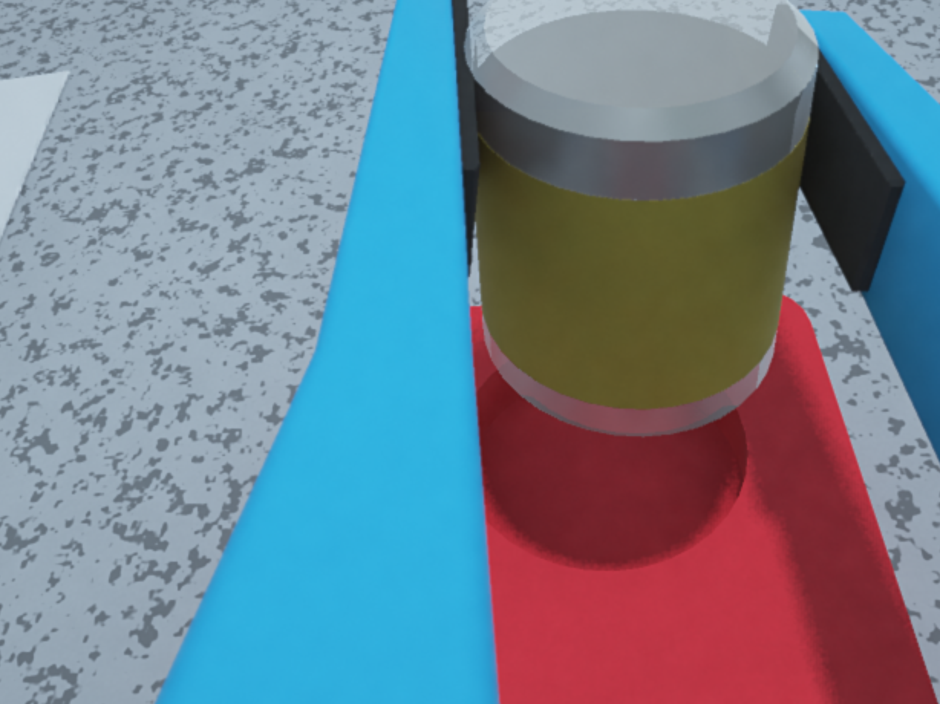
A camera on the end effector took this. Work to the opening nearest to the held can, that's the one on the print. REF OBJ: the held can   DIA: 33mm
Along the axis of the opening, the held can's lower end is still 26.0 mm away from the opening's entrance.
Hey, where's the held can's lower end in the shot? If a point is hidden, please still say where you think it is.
(625, 332)
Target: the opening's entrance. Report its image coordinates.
(599, 440)
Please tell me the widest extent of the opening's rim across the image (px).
288 px
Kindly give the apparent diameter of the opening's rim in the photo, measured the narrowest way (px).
236 px
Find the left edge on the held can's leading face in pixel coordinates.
(501, 330)
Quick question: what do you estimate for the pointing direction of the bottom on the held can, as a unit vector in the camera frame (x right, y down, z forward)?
[0.08, 0.82, 0.57]
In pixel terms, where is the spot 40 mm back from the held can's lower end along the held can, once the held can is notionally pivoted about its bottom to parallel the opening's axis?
(611, 40)
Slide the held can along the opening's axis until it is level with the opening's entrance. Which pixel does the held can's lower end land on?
(631, 471)
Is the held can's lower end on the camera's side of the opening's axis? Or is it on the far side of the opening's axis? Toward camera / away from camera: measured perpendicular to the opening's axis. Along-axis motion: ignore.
camera's side
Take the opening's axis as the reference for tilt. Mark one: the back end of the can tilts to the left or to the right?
right
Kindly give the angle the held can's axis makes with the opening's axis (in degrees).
3.5°
